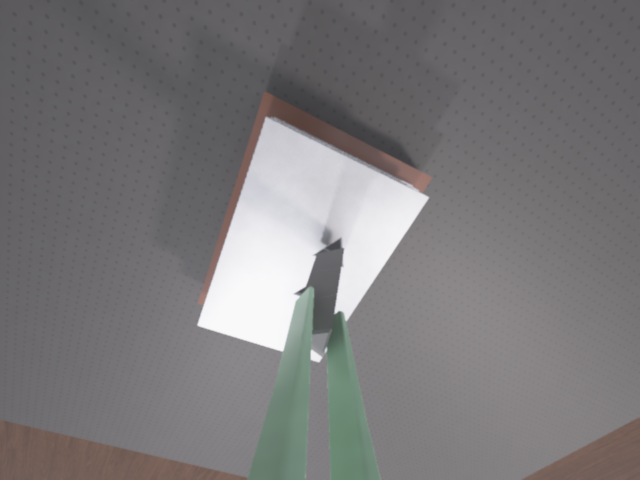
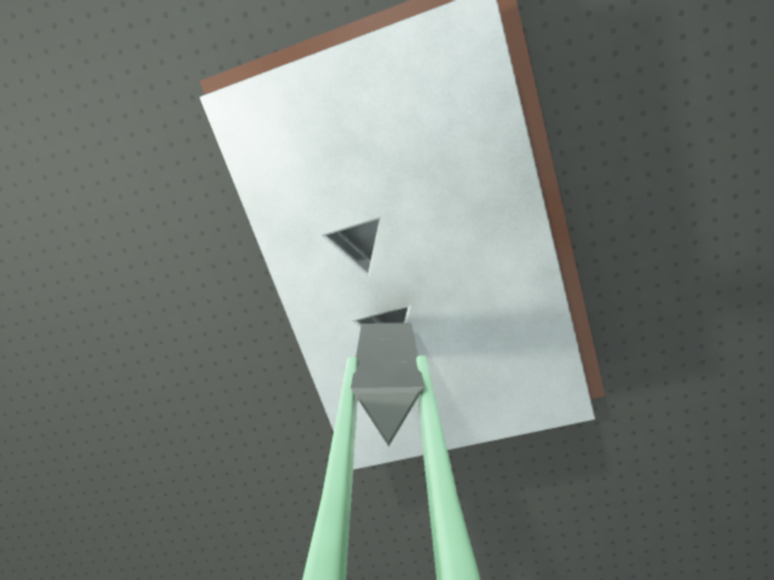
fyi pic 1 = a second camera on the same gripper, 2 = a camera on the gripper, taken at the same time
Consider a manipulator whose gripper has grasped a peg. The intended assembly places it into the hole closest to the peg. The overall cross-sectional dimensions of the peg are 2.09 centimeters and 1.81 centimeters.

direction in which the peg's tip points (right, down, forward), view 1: [0.16, -0.46, 0.87]
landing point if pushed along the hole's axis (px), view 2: (388, 330)
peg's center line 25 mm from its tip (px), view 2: (386, 354)
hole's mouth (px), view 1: (332, 253)
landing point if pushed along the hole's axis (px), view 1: (332, 252)
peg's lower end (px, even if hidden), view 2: (386, 336)
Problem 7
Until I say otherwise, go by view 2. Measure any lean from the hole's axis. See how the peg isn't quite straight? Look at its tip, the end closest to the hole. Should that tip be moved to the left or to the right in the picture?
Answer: Right
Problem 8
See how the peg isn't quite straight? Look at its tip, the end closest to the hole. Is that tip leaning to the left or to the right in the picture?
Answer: Left
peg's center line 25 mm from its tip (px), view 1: (328, 277)
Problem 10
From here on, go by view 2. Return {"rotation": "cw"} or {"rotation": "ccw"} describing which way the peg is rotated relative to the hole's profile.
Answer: {"rotation": "cw"}
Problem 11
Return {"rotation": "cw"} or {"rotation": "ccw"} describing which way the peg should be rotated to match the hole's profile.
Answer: {"rotation": "ccw"}
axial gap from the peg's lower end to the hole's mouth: 6.7 mm
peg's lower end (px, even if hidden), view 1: (333, 256)
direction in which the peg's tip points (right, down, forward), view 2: [-0.01, -0.19, 0.98]
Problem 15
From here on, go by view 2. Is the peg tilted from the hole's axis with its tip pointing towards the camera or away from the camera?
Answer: away
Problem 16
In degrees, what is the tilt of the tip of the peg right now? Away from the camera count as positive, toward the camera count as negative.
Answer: +9°
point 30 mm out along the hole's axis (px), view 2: (378, 359)
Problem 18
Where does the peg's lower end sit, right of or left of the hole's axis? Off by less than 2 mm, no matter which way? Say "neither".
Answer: neither
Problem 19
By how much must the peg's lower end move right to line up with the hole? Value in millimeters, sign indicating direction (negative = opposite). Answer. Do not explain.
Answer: -0.7
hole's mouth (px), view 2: (386, 328)
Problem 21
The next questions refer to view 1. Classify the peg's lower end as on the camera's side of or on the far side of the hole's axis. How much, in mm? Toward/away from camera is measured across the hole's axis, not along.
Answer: 0.9 mm to the camera's side
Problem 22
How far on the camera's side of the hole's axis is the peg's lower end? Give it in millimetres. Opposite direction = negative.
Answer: +0.9
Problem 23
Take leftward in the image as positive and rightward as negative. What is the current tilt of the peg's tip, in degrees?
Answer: -10°
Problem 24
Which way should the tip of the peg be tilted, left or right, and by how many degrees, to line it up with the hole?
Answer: Left, 10 degrees
